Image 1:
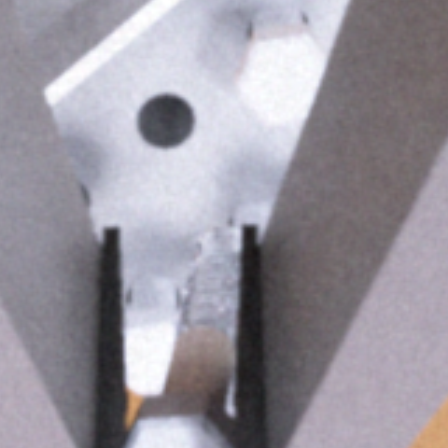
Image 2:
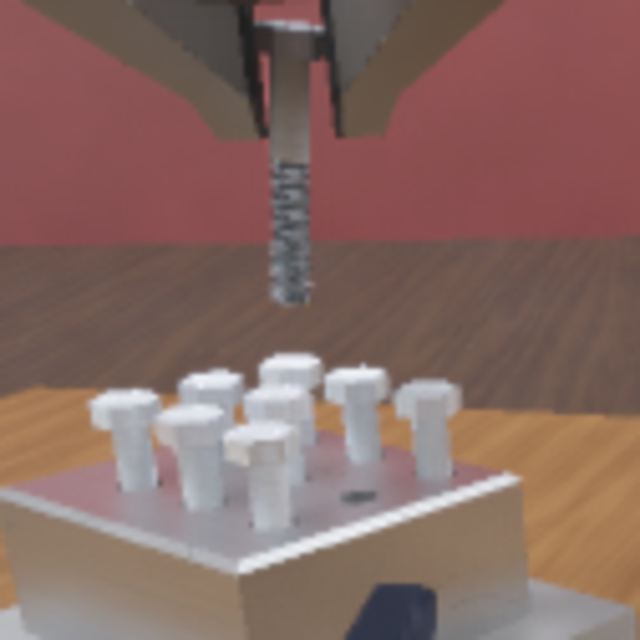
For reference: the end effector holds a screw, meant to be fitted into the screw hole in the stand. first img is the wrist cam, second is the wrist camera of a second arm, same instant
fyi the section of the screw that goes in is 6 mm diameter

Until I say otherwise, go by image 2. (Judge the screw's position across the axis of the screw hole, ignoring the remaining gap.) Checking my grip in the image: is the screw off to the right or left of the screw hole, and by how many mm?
Left, 6.3 mm
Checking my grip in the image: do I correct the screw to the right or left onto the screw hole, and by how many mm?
Right, 6.3 mm
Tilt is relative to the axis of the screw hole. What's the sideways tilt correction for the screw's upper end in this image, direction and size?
Left, 7°
